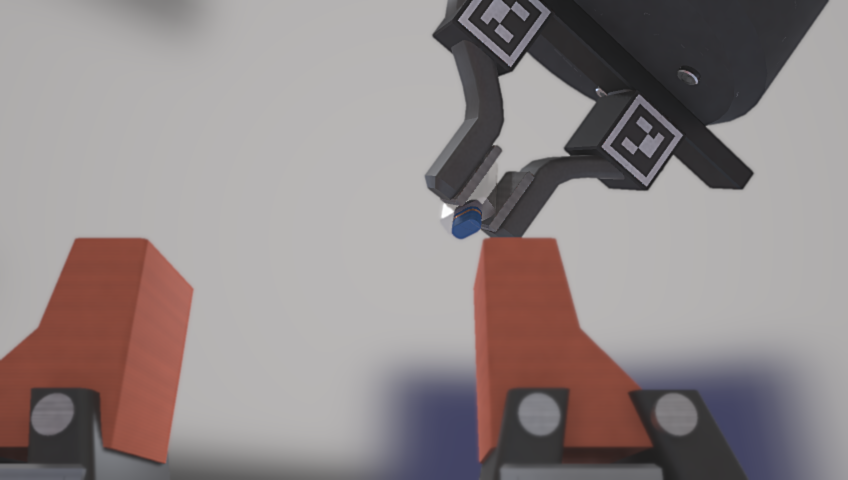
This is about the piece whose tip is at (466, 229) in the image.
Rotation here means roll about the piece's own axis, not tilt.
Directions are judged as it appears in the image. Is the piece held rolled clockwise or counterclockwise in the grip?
Clockwise
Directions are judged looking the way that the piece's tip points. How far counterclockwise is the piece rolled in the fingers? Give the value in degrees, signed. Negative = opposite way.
16
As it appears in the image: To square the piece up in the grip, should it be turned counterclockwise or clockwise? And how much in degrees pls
16 degrees counterclockwise
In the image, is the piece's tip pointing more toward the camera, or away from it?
Toward
